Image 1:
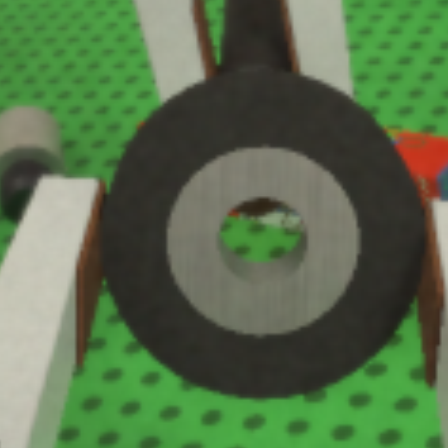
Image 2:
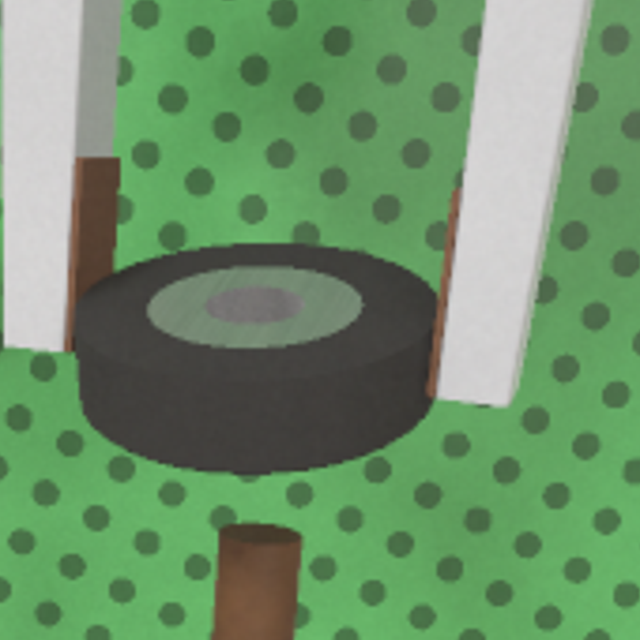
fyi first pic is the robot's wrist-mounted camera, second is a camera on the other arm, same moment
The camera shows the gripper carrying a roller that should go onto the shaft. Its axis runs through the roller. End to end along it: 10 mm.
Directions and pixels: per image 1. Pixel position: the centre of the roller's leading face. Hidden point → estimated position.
(260, 220)
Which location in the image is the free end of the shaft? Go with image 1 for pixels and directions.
(254, 186)
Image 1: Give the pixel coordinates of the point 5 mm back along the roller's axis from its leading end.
(261, 231)
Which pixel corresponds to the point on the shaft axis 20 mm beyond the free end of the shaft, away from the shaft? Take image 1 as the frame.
(252, 272)
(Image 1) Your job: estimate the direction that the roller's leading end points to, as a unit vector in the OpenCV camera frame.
[0.02, -0.09, 1.00]
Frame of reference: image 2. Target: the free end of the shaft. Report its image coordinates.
(260, 533)
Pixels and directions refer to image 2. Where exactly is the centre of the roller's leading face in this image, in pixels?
(256, 395)
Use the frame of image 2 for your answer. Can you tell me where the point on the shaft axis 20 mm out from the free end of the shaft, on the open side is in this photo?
(275, 342)
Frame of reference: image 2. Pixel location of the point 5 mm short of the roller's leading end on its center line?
(255, 349)
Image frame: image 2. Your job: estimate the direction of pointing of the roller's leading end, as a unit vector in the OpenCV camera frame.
[0.05, 0.86, 0.52]
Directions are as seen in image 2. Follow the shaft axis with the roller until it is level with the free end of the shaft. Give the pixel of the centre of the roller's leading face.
(245, 541)
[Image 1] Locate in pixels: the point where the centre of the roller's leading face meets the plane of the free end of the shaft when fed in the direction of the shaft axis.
(261, 158)
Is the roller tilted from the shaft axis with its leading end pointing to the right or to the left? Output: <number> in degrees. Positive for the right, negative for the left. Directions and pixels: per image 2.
5
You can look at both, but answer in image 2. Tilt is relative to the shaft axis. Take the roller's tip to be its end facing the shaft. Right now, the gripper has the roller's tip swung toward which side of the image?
Right
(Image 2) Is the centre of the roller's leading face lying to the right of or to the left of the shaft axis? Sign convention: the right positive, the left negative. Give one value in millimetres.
-1.6
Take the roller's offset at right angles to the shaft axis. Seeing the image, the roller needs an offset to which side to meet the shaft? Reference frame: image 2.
The right
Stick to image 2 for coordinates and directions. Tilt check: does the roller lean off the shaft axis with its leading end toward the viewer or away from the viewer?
Away
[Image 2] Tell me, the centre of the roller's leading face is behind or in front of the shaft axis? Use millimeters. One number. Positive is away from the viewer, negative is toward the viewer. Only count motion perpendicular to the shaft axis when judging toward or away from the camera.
-3.6
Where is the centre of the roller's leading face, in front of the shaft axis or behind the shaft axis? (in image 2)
In front
